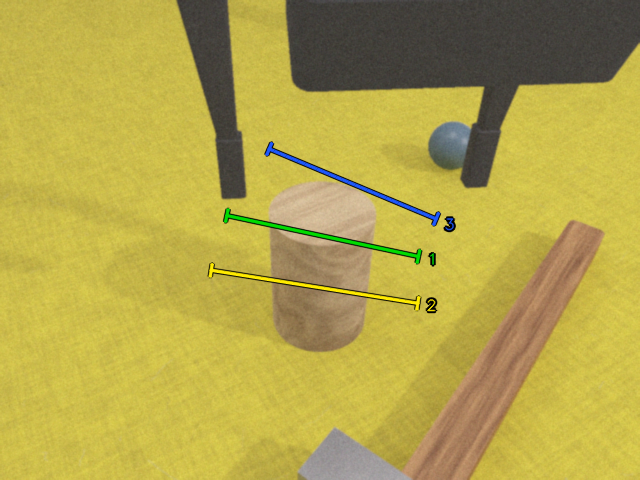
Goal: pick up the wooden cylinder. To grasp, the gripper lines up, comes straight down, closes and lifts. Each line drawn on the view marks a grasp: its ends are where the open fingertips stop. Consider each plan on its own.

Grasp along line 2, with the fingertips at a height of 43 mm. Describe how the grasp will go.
A finger catches its edge, and pushes it aside.

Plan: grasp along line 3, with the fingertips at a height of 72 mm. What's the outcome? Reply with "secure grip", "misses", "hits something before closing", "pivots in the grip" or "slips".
misses
